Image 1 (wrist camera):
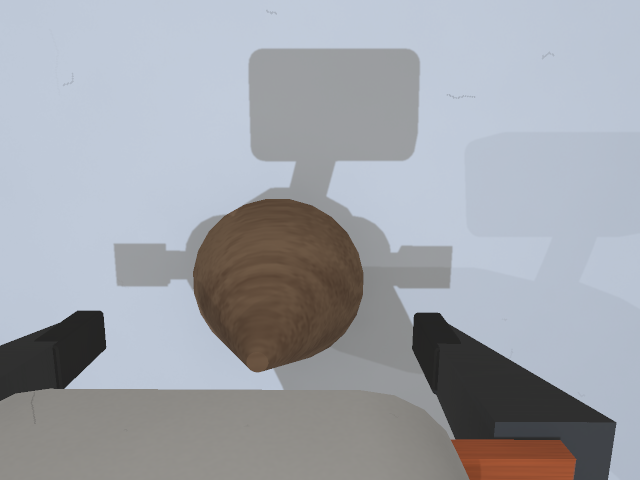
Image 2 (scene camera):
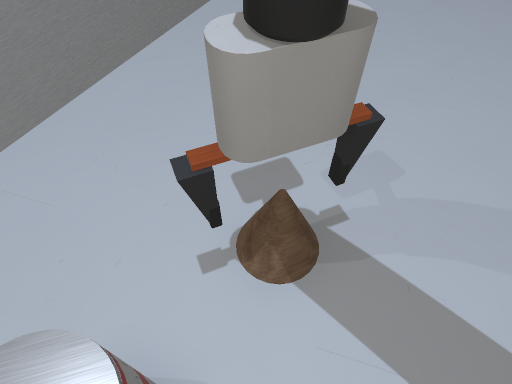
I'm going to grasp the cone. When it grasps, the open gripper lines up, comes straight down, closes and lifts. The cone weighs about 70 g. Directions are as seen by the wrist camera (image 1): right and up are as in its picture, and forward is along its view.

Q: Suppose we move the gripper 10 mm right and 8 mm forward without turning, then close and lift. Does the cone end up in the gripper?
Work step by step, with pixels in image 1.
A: Open fingertips: [147, 323] and [437, 325]
Their height above the table: 55 mm
Way in: clear.
The fingers overlap it by 20 mm from their tips.
Width at the pads: 23 mm
Once gripped, the pads press on it about 25° from head-on.
Weight: about 70 g
Center of mass: [274, 298], 3 mm horizontally from the middle of where it's gripped
The pads can hold that.
Answer: Yes.

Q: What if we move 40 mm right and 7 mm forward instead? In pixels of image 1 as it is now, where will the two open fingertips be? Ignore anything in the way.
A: [244, 325] and [535, 327]

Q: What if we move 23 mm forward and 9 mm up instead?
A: [136, 290] and [399, 292]
